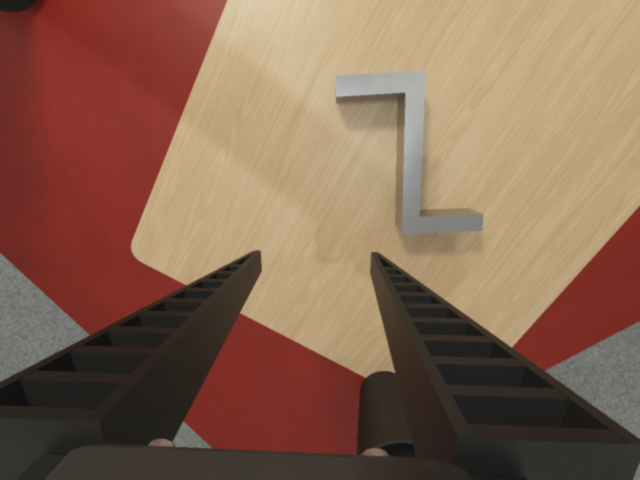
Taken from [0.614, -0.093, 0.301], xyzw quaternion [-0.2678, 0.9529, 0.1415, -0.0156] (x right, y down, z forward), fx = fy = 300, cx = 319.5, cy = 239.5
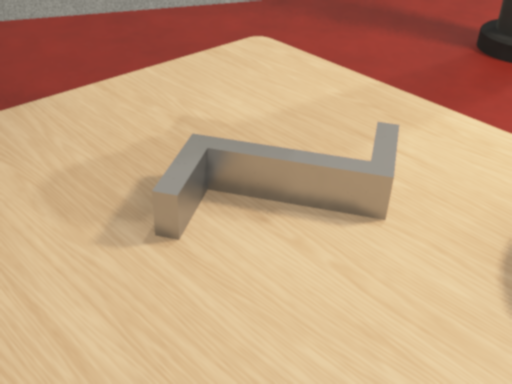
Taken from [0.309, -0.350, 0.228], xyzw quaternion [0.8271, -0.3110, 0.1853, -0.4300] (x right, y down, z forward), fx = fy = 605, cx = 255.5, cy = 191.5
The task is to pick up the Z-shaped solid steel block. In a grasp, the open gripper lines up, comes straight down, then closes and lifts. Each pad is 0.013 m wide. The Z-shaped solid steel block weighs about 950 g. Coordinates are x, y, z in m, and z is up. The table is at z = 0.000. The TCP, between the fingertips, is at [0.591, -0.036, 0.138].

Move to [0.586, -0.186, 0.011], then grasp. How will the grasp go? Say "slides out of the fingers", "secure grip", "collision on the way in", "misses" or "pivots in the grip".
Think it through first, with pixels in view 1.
Open fingertips: [382, 73] and [456, 72]
Their height above the table: 0.011 m
Way in: a finger hits the Z-shaped solid steel block at [380, 72].
Answer: collision on the way in

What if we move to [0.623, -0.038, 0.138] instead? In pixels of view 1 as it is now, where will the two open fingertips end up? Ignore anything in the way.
[214, 229] and [325, 230]

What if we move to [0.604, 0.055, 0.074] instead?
[216, 311] and [289, 313]

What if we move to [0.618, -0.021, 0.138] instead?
[210, 258] and [317, 260]

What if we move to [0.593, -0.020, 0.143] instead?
[244, 284] and [353, 286]
